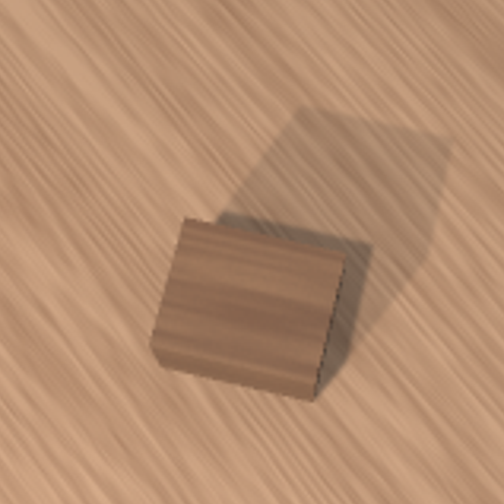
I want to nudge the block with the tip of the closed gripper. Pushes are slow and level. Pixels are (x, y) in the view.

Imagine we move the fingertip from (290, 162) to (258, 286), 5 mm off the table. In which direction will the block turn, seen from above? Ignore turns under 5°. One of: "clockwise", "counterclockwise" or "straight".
straight
